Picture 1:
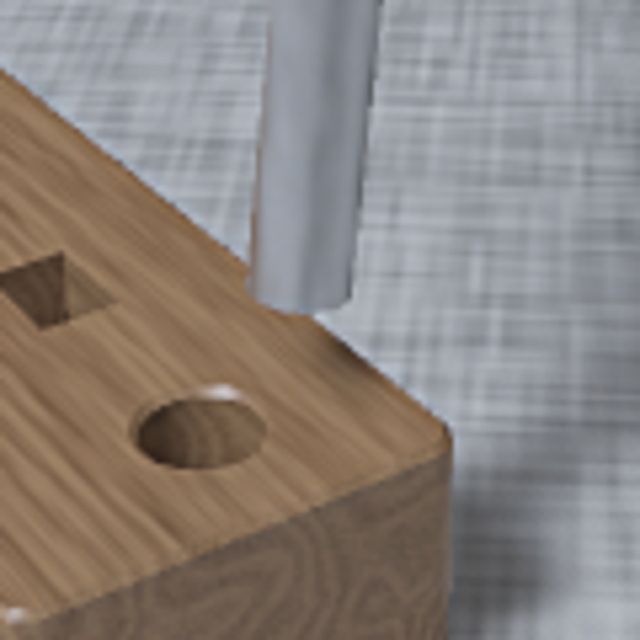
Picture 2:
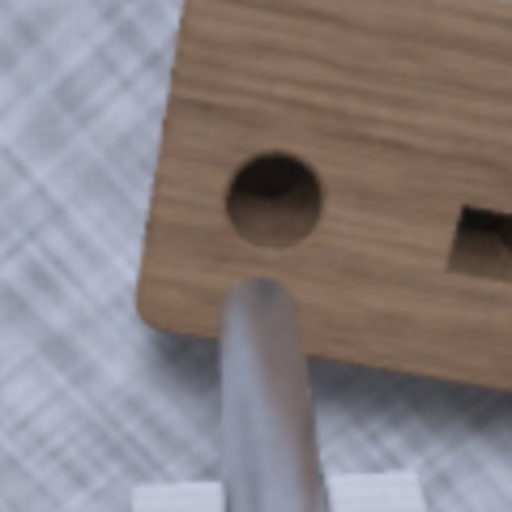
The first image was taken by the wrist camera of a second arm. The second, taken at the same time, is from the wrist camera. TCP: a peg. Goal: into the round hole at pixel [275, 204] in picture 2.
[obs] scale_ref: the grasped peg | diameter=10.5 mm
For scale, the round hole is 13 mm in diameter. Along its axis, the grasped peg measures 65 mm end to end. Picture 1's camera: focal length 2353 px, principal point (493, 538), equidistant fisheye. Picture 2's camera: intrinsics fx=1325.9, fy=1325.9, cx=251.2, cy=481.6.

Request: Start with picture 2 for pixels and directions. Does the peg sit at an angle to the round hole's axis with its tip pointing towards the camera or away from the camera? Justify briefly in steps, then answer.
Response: Tip at (258, 314)
30 mm back along its center line: (270, 441)
If it were straight, that would be at (268, 406)
The difference has a component of 36.0 px away from the camera
At about 8.27 px/mm, that's 36.0 / 8.27 = 4.4 mm
Its back end leans asin(4.4 / 30) = 8° that way, so its tip points towards the camera
Final answer: towards

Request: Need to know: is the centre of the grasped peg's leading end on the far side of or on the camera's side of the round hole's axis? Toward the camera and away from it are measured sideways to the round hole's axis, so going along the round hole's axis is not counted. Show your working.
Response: Picture 2: tip at (258, 314), round hole at (275, 204)
Picture 1: tip at (299, 289), round hole at (201, 426)
Let g be the gap along the axis, d the offset away from picture 2's camera, and s the offset to the right in picture 2
s ≈ -4.2 mm
In picture 2 it looks 13.3 mm out along the axis: 0.26 g + 0.96 d + 0.04 s = 13.3
In picture 1 it looks 12.9 mm out along the axis: 0.82 g + 0.43 d + 0.38 s = 12.9
Solving: g = 12.0 mm, d = 10.8 mm
Final answer: far side

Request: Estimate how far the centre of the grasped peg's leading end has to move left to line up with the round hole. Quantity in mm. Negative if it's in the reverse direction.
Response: -4.2
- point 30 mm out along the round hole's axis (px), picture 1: (188, 159)
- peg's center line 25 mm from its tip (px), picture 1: (321, 50)
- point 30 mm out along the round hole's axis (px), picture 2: (287, 273)
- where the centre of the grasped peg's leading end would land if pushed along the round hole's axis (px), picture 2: (255, 285)
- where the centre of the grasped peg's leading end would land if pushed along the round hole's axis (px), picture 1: (301, 391)

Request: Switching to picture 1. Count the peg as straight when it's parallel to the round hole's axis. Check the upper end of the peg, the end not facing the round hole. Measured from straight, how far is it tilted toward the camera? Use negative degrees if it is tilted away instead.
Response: -6°

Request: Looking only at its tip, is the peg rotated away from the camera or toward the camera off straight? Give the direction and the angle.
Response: Toward the camera, 6°

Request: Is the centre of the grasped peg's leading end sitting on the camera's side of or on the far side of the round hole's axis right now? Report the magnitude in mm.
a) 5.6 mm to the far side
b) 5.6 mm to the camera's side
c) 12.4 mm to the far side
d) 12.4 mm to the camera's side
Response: a

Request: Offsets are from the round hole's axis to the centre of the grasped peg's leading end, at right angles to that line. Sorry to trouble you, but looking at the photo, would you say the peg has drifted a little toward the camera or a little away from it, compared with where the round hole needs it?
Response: away
